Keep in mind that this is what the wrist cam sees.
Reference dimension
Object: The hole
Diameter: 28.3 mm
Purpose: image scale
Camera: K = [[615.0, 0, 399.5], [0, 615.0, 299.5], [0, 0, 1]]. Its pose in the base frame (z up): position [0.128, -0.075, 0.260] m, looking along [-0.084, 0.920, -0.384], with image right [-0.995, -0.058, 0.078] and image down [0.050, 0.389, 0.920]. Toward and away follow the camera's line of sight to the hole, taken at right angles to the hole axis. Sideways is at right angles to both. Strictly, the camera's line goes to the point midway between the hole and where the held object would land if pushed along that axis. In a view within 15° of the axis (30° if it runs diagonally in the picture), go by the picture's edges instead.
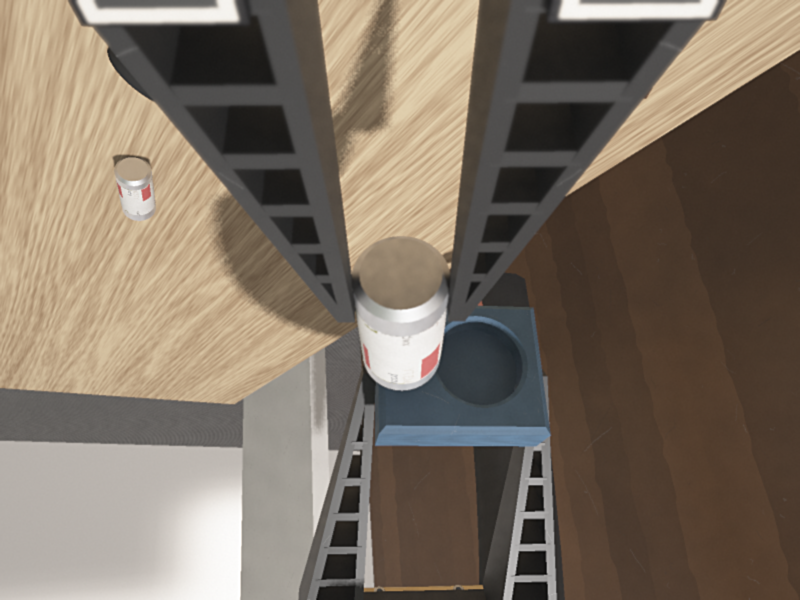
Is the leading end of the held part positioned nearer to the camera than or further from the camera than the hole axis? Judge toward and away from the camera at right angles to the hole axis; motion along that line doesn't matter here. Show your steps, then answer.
Leading end at (401, 356), hole at (480, 360)
Gap along the axis ≈ 6.7 mm
Pushed straight in, it lands at (399, 364)
Its miss has a component of 39.1 px nearer to the camera
Scale that way ≈ 2.94 px/mm
Offset = 39.1 / 2.94 = 13.3 mm
=> nearer

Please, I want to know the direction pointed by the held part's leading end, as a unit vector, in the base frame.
[-0.06, 0.99, 0.08]

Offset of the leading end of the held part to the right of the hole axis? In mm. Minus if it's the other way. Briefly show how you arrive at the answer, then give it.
Leading end at (401, 356), hole at (480, 360)
Gap along the axis ≈ 6.7 mm
Pushed straight in, it lands at (399, 364)
Its miss has a component of 71.4 px to the left
Scale that way ≈ 3.22 px/mm
Offset = 71.4 / 3.22 = 22.2 mm
=> -22.2

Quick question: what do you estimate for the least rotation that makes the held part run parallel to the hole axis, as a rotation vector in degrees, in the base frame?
[-1, 1, -7]

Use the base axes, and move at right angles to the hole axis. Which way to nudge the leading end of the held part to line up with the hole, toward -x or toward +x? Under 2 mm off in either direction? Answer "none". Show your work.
Move to the right ≈ 22.2 mm, along [-0.86, 0.02, 0.51]
Move further from the camera ≈ 13.3 mm, along [-0.50, 0.09, -0.86]
x: 22.2 × -0.86 + 13.3 × -0.5 = -25.7 mm
=> -x

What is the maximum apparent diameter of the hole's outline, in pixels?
91

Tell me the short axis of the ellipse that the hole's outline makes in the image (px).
80

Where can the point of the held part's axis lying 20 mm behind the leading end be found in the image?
(401, 327)

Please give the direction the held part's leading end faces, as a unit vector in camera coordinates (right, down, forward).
[0.01, 0.46, 0.89]

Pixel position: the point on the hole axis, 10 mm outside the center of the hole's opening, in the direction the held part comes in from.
(487, 348)

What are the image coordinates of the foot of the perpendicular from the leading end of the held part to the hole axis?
(485, 352)
